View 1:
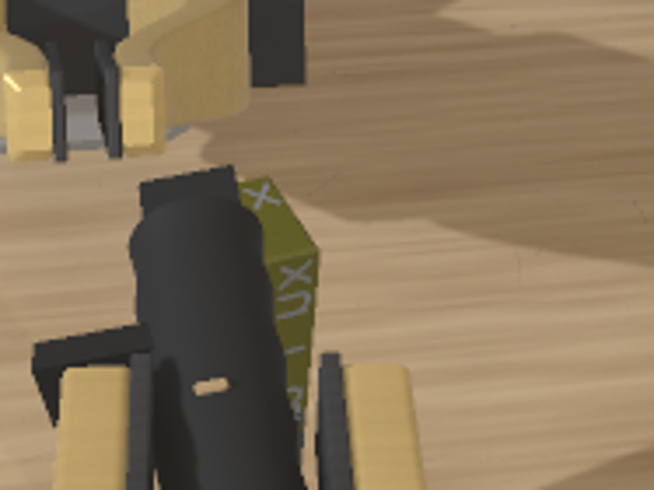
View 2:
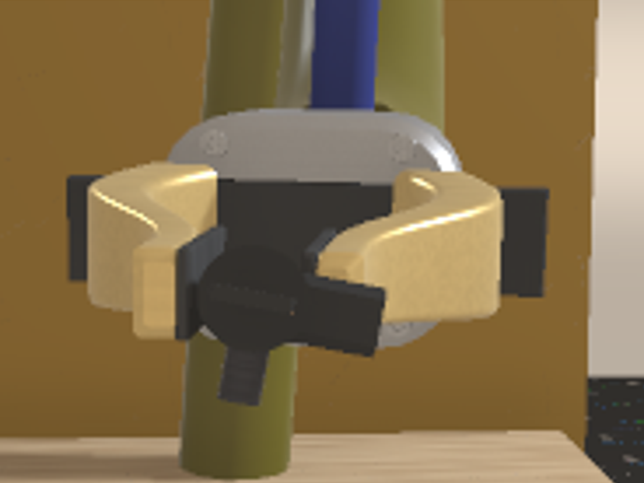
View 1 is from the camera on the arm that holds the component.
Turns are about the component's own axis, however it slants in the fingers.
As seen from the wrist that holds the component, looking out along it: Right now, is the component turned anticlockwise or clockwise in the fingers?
Anticlockwise
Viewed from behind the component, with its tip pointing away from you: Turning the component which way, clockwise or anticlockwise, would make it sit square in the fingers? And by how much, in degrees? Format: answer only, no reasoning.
9° clockwise
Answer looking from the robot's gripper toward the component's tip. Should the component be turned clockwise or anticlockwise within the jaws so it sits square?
Clockwise
